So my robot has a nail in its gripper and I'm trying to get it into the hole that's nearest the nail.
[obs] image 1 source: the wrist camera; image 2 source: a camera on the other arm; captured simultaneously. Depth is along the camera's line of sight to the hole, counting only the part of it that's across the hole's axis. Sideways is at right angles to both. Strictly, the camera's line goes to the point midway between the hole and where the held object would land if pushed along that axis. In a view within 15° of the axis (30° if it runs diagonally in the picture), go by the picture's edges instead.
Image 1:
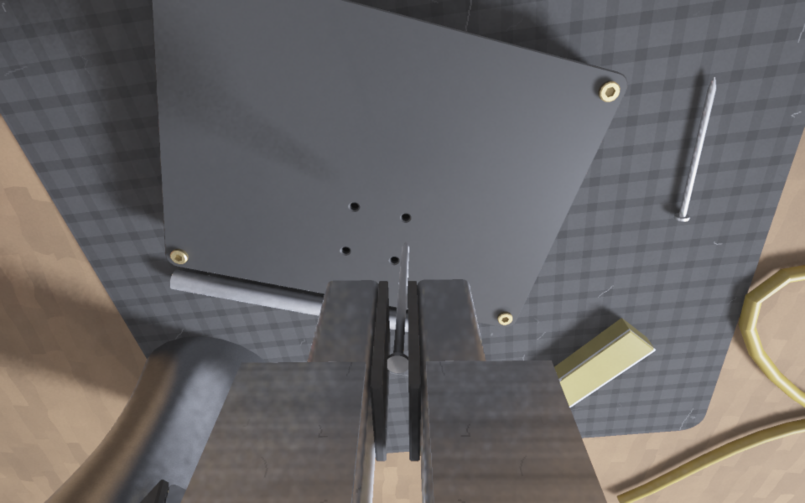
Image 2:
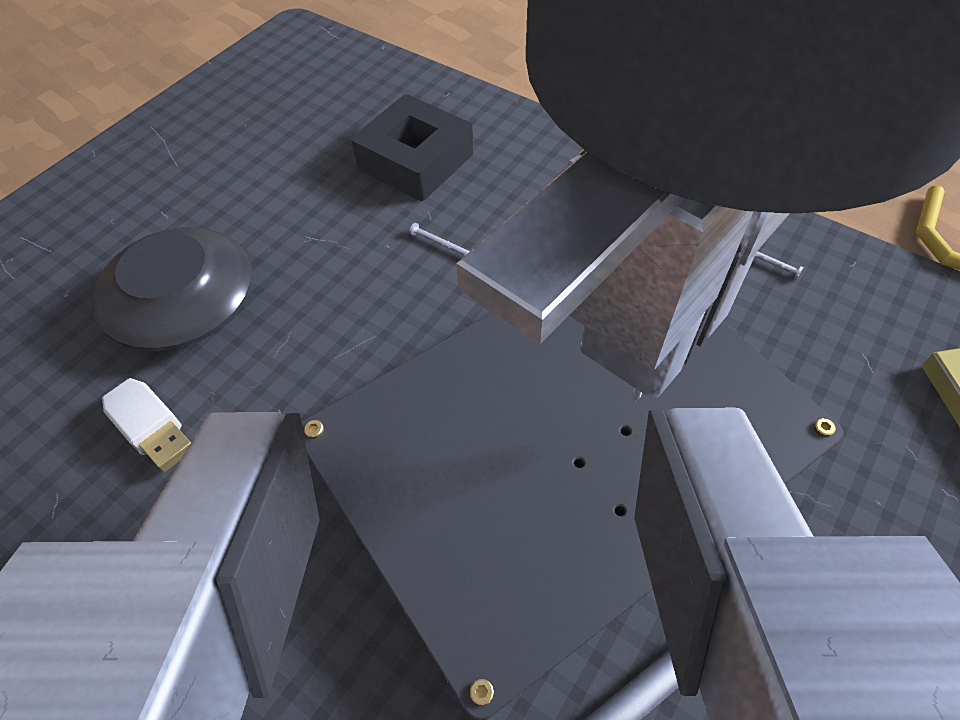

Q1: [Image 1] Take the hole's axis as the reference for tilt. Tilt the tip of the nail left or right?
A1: Left
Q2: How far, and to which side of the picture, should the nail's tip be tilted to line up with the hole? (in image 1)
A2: 2° to the left
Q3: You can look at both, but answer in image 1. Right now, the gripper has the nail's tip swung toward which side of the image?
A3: Right
